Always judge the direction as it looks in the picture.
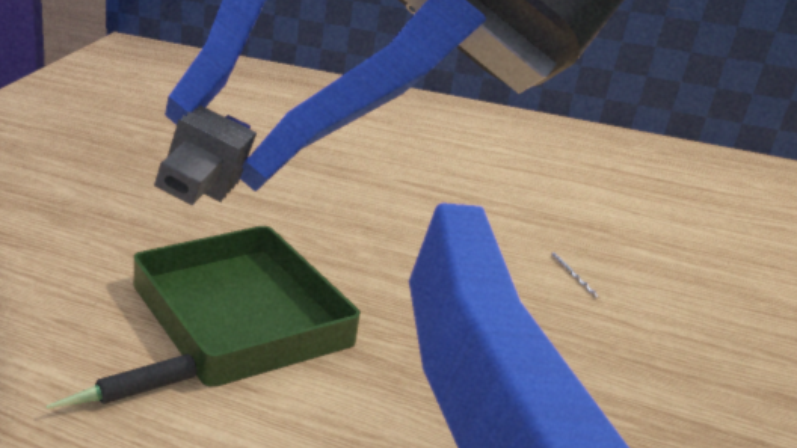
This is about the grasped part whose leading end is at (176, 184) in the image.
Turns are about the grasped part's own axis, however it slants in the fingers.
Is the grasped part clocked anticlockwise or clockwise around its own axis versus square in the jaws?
Anticlockwise
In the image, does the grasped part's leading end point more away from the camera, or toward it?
Toward
